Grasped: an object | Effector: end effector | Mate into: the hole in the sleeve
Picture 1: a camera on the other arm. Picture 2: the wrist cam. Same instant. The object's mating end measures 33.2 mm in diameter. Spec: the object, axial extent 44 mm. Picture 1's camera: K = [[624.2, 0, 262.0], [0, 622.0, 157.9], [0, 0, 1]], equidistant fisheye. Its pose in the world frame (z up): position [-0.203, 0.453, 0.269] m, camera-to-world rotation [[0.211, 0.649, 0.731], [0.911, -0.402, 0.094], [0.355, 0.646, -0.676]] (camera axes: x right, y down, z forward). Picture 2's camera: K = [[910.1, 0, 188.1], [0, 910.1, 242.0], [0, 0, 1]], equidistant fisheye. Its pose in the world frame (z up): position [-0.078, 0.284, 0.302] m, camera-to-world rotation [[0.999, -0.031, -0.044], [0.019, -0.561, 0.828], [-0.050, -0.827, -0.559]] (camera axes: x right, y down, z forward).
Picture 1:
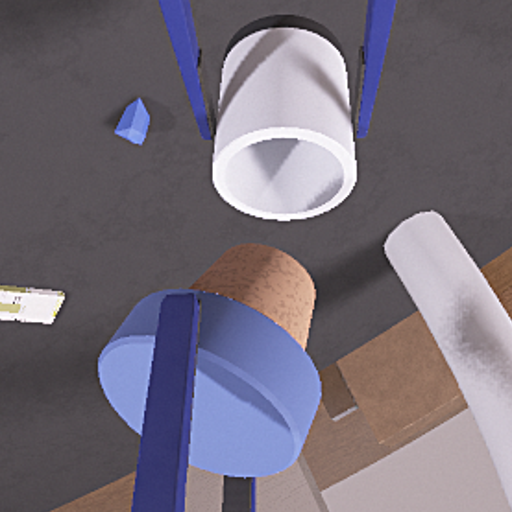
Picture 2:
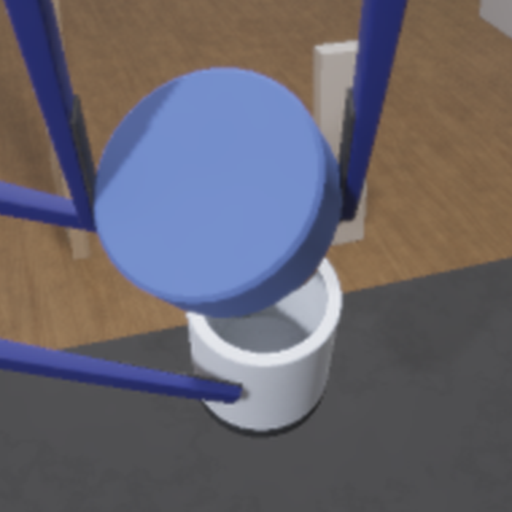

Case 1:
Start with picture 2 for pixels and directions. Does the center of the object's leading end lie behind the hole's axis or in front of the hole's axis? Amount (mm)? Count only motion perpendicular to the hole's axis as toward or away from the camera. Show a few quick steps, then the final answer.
Picture 2: leading end at (271, 242), hole at (263, 295)
Picture 1: leading end at (265, 284), hole at (284, 178)
Let g be the gap along the axis, d the offset away from picture 2's camera, and s the offset to the right in picture 2
s ≈ 1.4 mm
In picture 2 it looks 12.3 mm out along the axis: 0.5 g + 0.87 d - 0.01 s = 12.3
In picture 1 it looks 27.0 mm out along the axis: 0.77 g - 0.07 d + 0.63 s = 27.0
Solving: g = 33.5 mm, d = -5.1 mm
Final answer: In front, 5.1 mm

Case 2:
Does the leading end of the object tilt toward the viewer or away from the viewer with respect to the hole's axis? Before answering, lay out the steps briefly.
Leading end at (271, 242)
30 mm back along its center line: (226, 201)
If it were straight, that would be at (274, 160)
The difference has a component of 34.3 px toward the viewer
At about 3.99 px/mm, that's 34.3 / 3.99 = 8.6 mm
Its tail end leans asin(8.6 / 30) = 17° that way, so its leading end points away from the viewer
Final answer: Away

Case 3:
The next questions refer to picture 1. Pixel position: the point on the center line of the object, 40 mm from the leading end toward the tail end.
(199, 404)

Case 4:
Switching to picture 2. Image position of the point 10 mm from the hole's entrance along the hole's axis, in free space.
(264, 276)

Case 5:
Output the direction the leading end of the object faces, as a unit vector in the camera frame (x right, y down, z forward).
[0.38, 0.27, 0.89]

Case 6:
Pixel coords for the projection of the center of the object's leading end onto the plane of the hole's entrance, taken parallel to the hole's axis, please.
(268, 312)

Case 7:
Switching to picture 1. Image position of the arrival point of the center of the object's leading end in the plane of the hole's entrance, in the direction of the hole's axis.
(267, 183)

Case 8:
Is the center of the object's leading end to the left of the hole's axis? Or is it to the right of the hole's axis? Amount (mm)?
Left, 4.7 mm

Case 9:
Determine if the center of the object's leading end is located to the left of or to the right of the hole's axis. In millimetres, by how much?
Left, 4.7 mm

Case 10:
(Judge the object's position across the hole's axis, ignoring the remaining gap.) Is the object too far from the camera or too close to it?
Too far from the camera, by 2.1 mm.

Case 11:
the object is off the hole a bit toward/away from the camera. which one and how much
away, 2.1 mm
